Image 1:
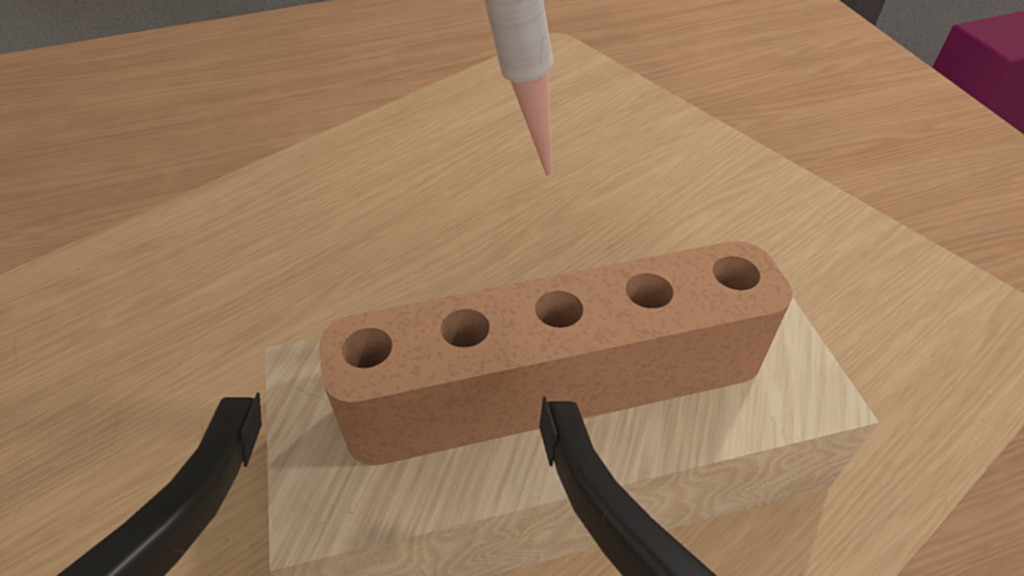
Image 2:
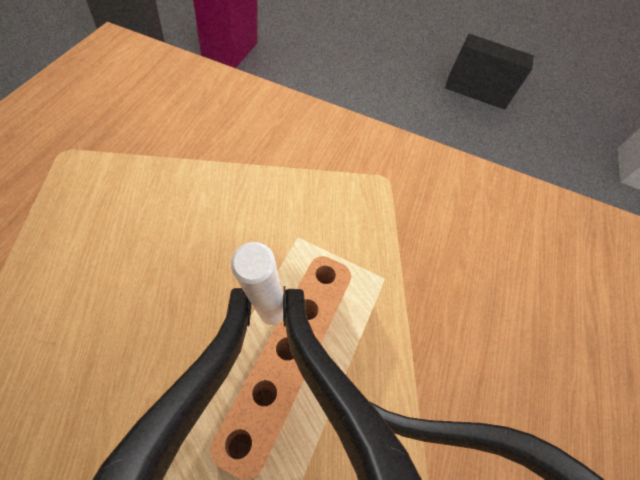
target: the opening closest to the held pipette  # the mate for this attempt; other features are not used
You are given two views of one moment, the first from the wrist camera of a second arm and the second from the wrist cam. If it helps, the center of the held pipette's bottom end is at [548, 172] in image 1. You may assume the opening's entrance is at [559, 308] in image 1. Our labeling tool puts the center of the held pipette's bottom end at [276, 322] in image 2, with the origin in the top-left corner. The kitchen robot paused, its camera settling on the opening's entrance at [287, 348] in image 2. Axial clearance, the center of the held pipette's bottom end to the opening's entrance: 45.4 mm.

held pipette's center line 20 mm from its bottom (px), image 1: [535, 108]
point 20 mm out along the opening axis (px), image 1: [562, 262]
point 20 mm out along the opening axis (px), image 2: [289, 339]
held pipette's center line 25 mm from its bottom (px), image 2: [273, 314]
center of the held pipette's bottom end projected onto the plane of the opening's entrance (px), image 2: [274, 346]
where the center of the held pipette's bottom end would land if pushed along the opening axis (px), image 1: [543, 290]
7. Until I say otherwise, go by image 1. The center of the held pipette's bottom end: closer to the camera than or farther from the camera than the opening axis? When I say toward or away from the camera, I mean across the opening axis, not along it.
farther
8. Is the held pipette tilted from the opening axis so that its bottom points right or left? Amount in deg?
10.4° right
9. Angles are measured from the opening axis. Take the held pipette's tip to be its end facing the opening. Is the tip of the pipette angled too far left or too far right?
Too far right
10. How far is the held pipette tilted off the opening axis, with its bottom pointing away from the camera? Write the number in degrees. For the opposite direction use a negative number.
3.6
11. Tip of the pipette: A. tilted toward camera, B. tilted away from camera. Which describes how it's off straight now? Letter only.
B
